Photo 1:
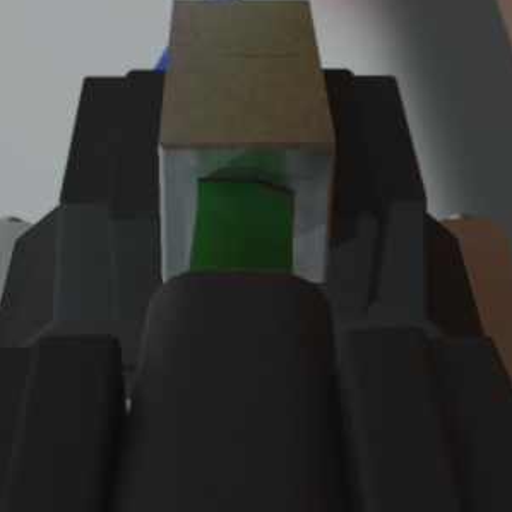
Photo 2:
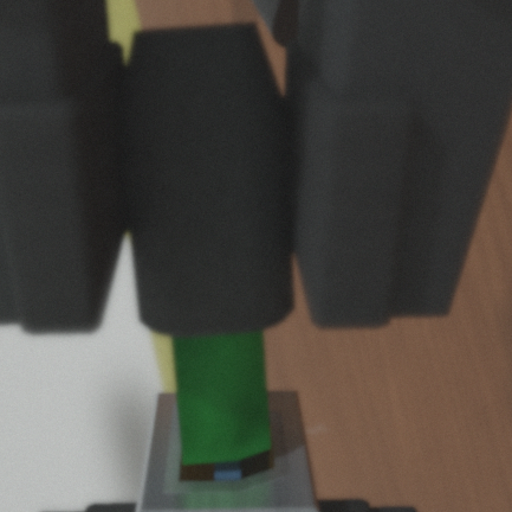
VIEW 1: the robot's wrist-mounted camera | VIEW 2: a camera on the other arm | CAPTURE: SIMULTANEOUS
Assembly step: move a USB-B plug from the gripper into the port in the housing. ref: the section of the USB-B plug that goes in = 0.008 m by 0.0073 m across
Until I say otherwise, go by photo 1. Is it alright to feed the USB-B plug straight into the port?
Not yet. Swing the USB-B plug's back end 3° right and 6° away from the camera, pivoting on its tip. Then push it straight in.
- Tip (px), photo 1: (246, 223)
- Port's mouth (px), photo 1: (246, 219)
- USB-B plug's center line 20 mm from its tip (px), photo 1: (235, 431)
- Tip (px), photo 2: (226, 433)
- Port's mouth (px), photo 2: (227, 442)
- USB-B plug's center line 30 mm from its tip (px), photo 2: (199, 87)
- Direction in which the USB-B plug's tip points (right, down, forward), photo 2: [0.07, 0.97, 0.24]
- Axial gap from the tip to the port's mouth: 0.8 mm
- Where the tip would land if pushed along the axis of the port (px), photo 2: (226, 440)
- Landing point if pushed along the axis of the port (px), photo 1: (245, 216)
